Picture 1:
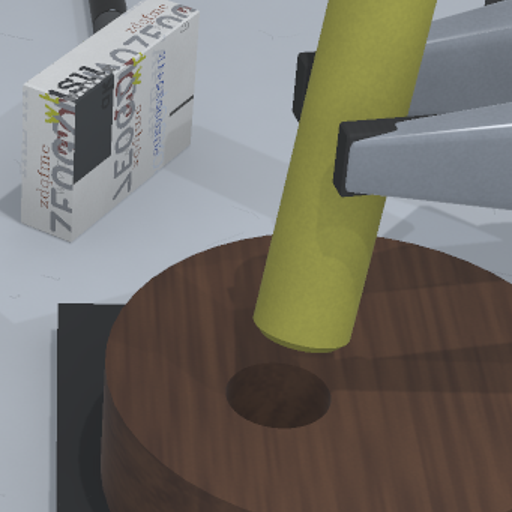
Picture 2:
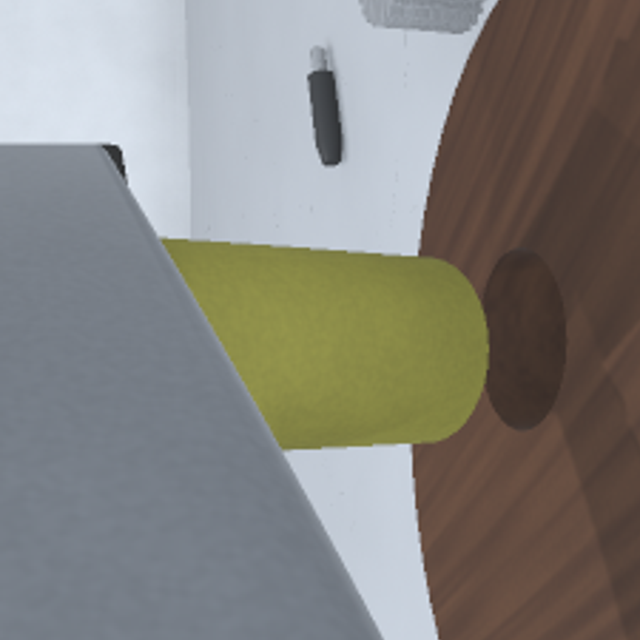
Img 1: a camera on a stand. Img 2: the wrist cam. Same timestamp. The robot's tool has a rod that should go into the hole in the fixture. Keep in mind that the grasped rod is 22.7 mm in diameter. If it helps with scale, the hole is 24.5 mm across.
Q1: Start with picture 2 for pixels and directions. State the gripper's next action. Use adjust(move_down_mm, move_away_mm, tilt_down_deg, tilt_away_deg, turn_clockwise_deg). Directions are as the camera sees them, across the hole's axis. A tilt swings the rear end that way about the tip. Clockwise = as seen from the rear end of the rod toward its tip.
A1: adjust(-1.3, 4.7, 1, 17, 0)
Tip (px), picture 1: [299, 335]
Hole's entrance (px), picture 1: [278, 395]
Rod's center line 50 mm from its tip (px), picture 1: [350, 128]
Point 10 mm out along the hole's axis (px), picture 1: [282, 360]
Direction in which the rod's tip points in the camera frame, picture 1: [-0.21, 0.91, 0.36]
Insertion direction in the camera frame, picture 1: [-0.06, 0.80, 0.60]
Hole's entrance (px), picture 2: [519, 339]
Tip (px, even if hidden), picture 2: [436, 350]
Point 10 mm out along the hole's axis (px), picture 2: [454, 340]
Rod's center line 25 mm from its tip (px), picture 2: [269, 348]
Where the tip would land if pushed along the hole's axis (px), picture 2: [536, 348]
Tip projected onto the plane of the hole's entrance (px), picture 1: [293, 387]
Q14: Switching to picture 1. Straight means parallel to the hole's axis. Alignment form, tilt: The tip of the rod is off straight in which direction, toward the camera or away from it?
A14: The tip is off straight by 16° toward the camera.
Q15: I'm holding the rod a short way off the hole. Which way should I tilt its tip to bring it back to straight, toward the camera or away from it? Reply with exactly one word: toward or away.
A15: away
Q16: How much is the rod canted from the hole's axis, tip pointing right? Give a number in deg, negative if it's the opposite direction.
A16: -7
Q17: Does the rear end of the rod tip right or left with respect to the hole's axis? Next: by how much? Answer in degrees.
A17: Right, 7 degrees
